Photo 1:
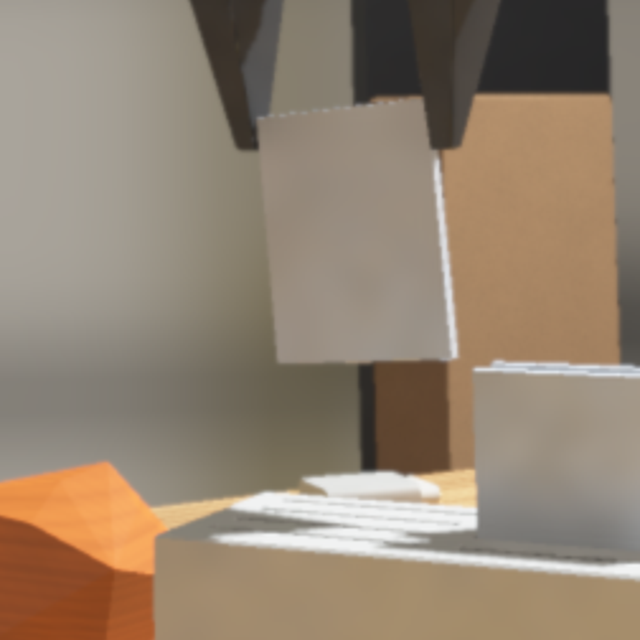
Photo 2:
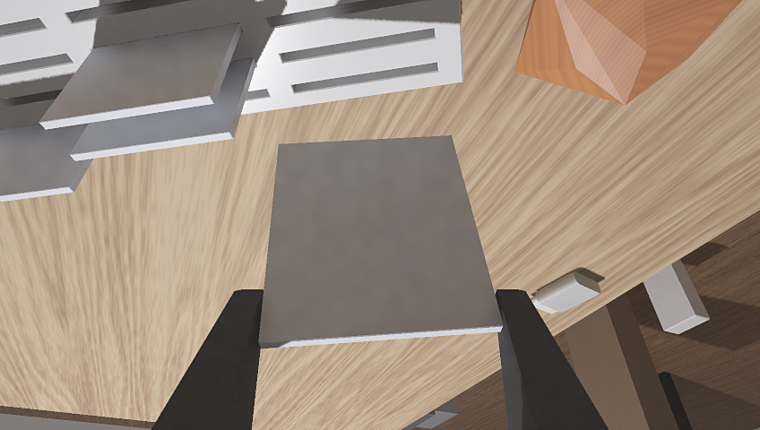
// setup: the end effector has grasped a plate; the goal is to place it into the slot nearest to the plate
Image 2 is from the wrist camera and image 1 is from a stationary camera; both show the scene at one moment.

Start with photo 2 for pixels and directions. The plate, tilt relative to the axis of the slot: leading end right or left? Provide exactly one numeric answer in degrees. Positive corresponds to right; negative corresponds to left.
-4
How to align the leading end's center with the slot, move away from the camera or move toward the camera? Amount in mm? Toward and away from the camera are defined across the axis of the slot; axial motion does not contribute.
Away, 1.6 mm
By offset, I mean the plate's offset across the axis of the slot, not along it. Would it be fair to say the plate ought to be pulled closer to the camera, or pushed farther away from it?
pushed
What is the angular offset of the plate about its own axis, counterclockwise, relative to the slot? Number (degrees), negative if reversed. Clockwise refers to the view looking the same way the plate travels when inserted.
-10
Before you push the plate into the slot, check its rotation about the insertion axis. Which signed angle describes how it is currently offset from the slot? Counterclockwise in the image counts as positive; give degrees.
-10°
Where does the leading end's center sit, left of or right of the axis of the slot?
Right
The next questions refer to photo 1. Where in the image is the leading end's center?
(365, 360)
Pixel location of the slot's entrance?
(376, 506)
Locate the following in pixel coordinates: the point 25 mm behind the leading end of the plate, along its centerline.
(356, 261)
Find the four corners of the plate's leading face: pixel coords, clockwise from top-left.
(277, 363), (284, 362), (458, 357), (452, 359)
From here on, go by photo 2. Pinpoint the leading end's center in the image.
(365, 142)
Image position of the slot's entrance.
(363, 78)
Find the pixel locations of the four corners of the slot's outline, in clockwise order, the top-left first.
(291, 85), (437, 62), (438, 71), (294, 93)
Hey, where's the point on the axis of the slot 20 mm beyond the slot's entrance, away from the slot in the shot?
(362, 113)
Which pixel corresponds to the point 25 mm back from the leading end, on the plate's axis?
(371, 203)
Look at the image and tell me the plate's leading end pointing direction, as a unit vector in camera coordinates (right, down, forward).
[-0.08, -0.76, 0.65]
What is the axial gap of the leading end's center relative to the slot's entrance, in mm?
36.4 mm
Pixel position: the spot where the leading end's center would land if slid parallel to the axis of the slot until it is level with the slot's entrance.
(367, 74)
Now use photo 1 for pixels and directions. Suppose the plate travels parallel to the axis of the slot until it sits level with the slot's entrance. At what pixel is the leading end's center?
(368, 507)
